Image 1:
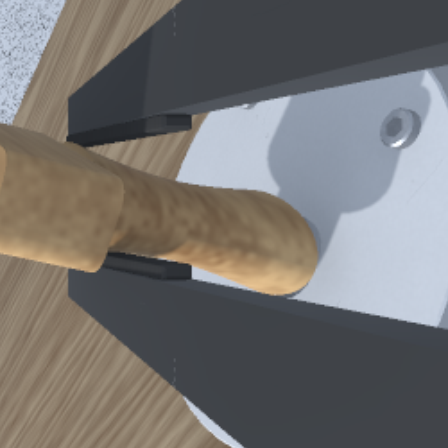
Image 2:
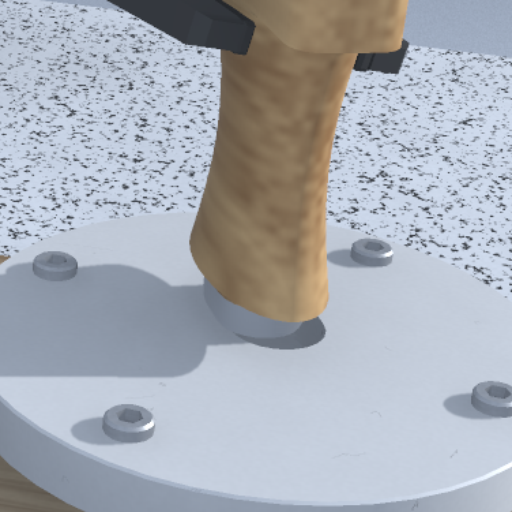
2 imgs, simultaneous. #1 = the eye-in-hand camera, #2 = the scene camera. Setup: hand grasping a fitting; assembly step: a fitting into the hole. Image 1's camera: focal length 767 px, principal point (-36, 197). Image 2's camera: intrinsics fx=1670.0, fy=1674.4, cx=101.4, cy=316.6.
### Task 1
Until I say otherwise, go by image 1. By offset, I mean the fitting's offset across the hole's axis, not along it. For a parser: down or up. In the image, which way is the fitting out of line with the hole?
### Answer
up
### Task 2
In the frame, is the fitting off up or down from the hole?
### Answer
up
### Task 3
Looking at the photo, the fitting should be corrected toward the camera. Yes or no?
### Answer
No
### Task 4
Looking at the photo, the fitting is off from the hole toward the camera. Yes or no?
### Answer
Yes
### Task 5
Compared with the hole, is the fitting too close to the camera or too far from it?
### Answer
Too close
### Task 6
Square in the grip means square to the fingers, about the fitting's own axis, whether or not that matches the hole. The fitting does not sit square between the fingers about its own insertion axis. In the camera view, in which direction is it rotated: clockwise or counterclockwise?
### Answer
Clockwise
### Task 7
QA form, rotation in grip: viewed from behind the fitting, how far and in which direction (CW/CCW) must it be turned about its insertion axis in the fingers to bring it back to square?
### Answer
14.7° CCW
